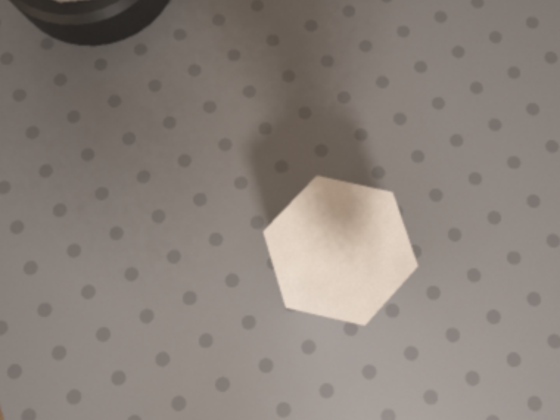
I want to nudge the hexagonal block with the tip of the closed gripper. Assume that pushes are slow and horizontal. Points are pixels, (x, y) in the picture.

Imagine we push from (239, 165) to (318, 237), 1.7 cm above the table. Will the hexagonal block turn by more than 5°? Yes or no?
No
